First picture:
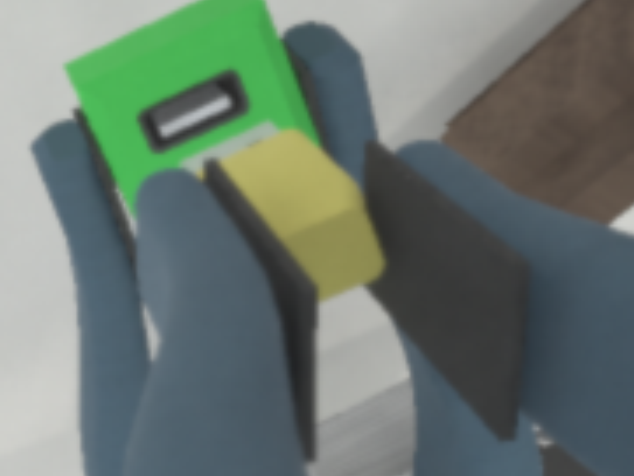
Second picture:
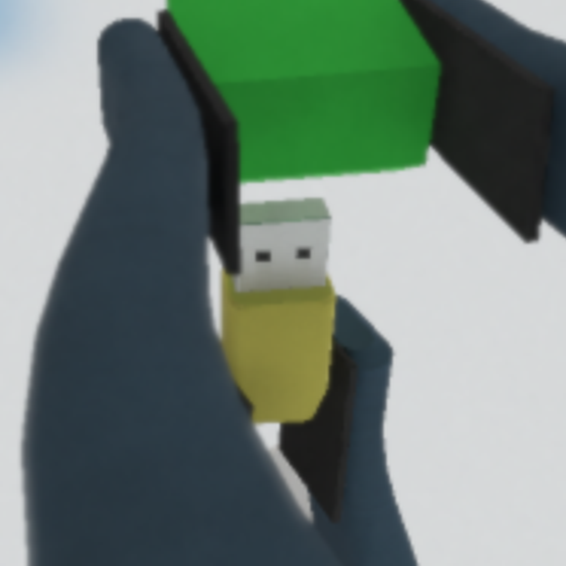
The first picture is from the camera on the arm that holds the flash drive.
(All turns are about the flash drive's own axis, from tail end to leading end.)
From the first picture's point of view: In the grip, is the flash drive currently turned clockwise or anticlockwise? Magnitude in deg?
20° anticlockwise
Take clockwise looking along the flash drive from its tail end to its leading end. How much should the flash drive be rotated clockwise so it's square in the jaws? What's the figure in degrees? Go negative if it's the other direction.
20
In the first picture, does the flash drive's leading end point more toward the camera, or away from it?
Away
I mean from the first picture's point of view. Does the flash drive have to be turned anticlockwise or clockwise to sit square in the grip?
Clockwise
